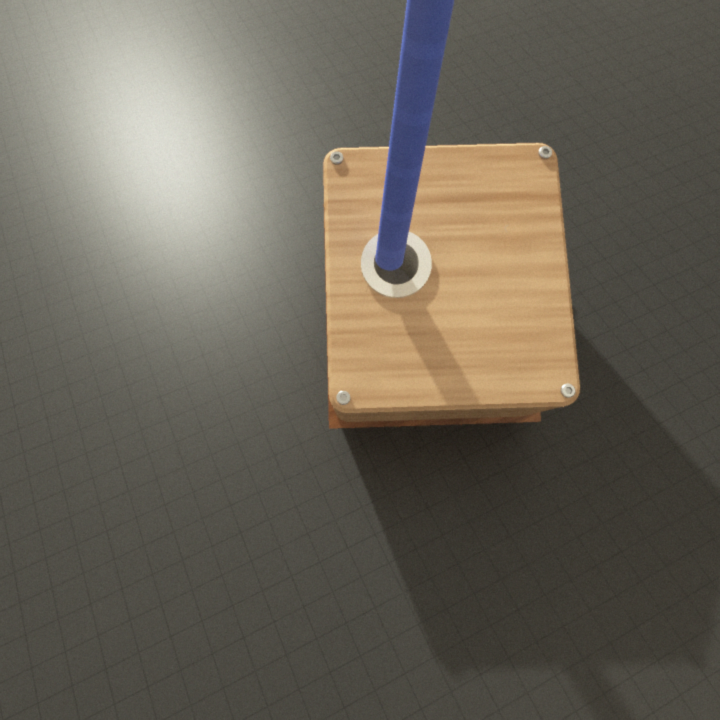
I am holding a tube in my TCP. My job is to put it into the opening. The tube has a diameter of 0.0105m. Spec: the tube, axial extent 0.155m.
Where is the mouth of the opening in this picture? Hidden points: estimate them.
(396, 262)

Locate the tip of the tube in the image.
(389, 258)

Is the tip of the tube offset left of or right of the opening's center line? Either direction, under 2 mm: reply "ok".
Left

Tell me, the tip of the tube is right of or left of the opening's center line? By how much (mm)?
2.9 mm left

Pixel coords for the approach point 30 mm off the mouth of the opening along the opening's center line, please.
(402, 231)

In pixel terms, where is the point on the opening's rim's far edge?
(400, 241)

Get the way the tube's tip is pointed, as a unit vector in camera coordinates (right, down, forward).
[-0.05, 0.46, 0.89]

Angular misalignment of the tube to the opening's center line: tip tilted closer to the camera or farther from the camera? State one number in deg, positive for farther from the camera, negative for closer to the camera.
-18

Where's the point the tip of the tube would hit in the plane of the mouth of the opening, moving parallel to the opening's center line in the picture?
(388, 262)

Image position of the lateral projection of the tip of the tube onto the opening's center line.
(397, 259)

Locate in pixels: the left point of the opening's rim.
(374, 258)

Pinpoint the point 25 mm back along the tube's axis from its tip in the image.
(396, 213)
